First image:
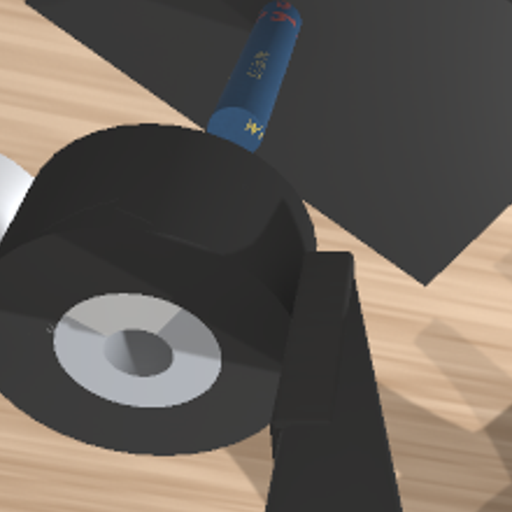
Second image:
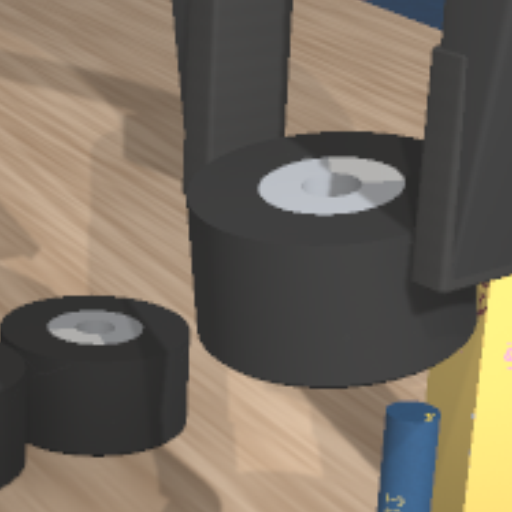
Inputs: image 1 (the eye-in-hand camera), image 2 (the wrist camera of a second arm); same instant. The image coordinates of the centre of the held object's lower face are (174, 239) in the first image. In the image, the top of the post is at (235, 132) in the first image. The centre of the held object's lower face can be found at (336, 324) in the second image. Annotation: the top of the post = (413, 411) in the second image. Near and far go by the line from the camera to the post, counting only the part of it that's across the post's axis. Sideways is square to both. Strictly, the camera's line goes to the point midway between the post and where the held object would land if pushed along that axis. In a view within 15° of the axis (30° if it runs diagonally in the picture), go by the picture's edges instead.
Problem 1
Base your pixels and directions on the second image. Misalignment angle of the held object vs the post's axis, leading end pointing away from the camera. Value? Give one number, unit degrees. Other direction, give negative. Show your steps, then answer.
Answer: Leading end at (336, 324)
20 mm back along its center line: (331, 192)
If it were straight, that would be at (347, 186)
The difference has a component of 4.8 px nearer to the camera
At about 2.1 px/mm, that's 4.8 / 2.1 = 2.3 mm
Its back end leans asin(2.3 / 20) = 7° that way, so its leading end points further from the camera
Answer: 7
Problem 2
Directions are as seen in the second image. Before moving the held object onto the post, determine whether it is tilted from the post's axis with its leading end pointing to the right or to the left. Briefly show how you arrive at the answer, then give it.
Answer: Leading end at (336, 324)
20 mm back along its center line: (331, 192)
If it were straight, that would be at (347, 186)
The difference has a component of 14.4 px to the left
At about 7.32 px/mm, that's 14.4 / 7.32 = 2.0 mm
Its back end leans asin(2.0 / 20) = 6° that way, so its leading end points to the right
Answer: Right
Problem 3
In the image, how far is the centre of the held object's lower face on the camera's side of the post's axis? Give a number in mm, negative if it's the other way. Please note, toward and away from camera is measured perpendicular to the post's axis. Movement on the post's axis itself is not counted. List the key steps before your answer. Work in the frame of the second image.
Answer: The second image: leading end at (336, 324), post at (413, 411)
The first image: leading end at (174, 239), post at (235, 132)
Let g be the gap along the axis, d the offset away from the second image's camera, and s the offset to the right in the second image
s ≈ -12.0 mm
In the second image it looks 11.3 mm out along the axis: 0.92 g + 0.38 d + 0.01 s = 11.3
In the first image it looks -2.2 mm across the axis (right is positive): -0.92 d + 0.38 s = -2.2
Solving: g = 13.5 mm, d = -2.6 mm
Answer: 2.6
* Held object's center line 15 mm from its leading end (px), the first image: (149, 317)
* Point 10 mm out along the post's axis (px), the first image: (222, 163)
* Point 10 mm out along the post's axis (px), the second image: (419, 347)
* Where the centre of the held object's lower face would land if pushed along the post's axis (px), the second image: (330, 411)
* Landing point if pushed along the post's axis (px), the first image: (194, 192)
